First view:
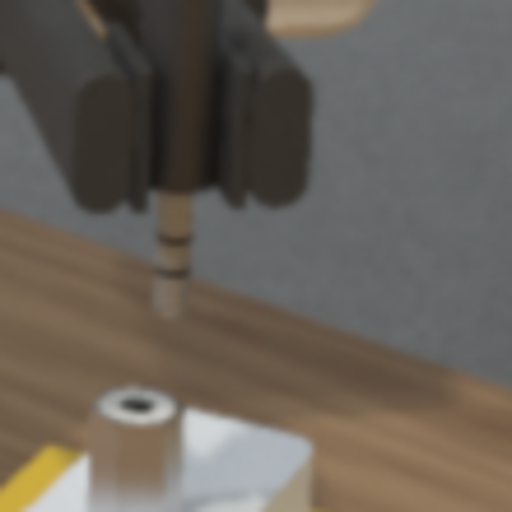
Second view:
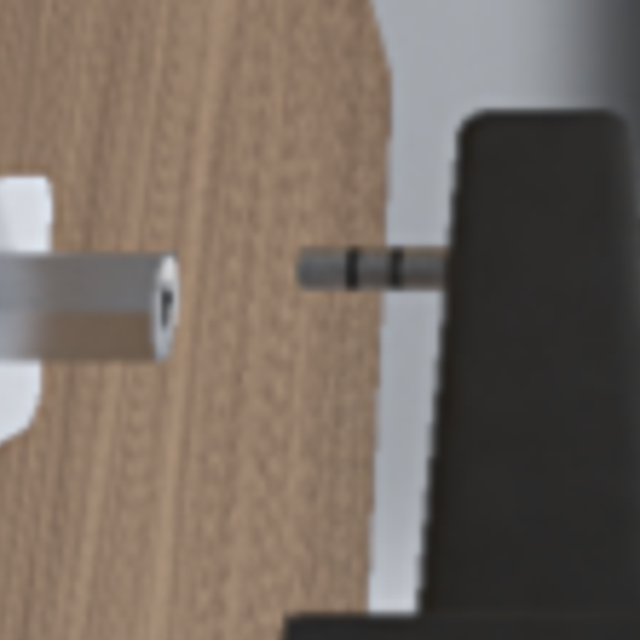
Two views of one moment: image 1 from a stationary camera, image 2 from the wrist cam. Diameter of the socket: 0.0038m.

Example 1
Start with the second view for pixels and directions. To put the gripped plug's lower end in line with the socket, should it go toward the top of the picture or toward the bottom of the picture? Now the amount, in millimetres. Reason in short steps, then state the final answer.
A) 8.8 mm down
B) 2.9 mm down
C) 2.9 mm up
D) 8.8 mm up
Tip at (297, 268), socket at (165, 305)
Gap along the axis ≈ 10.8 mm
Pushed straight in, it lands at (165, 268)
Its miss has a component of 36.5 px toward the top of the picture
Scale that way ≈ 12.71 px/mm
Offset = 36.5 / 12.71 = 2.9 mm
Final answer: B

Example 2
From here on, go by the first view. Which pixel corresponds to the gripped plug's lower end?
(171, 311)

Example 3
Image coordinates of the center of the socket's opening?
(137, 406)

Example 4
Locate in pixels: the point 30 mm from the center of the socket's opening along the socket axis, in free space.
(147, 128)

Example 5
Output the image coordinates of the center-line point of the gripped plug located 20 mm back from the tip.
(178, 123)

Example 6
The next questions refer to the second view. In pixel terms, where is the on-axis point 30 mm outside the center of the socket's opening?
(532, 305)

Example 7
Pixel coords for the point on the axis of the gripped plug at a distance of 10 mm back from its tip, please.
(419, 268)

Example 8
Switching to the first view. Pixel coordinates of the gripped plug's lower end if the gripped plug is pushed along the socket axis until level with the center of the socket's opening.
(167, 409)
